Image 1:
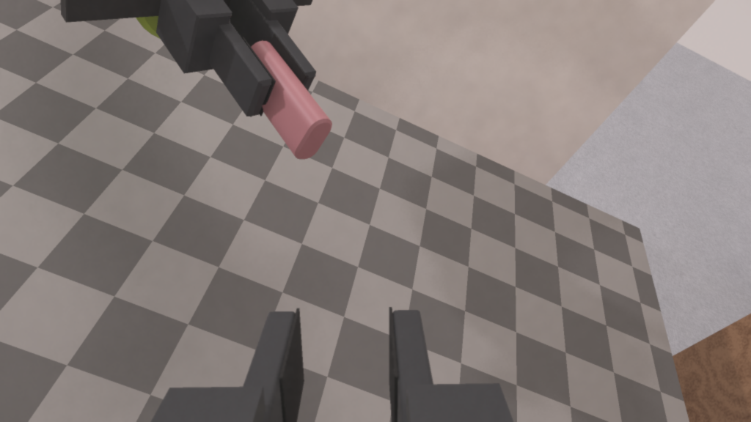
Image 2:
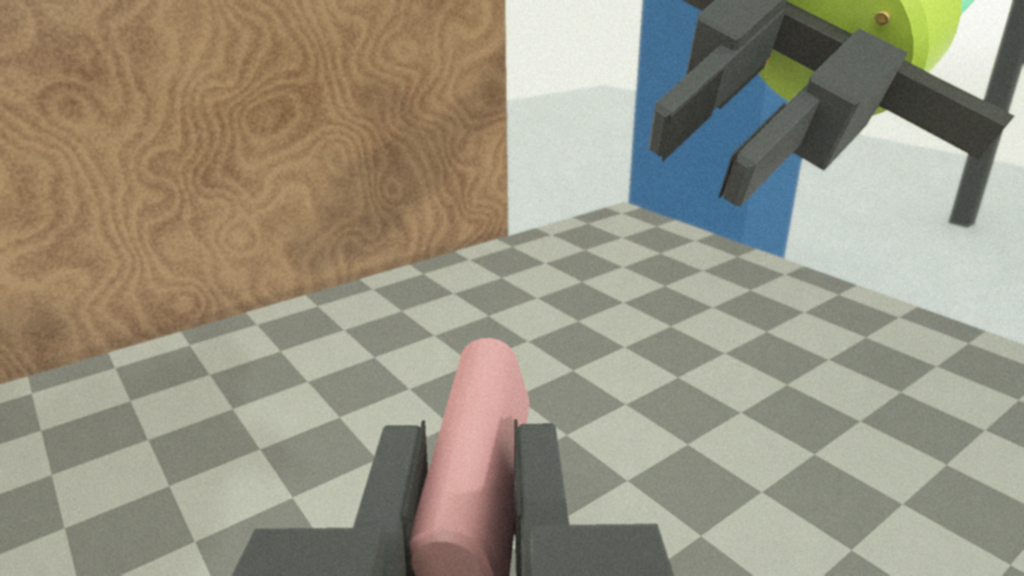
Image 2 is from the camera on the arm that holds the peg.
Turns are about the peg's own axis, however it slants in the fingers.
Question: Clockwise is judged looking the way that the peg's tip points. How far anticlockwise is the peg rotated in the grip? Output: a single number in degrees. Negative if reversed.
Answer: 14.9
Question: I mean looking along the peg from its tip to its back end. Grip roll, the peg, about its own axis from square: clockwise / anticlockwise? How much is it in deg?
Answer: Clockwise, 14.9 degrees
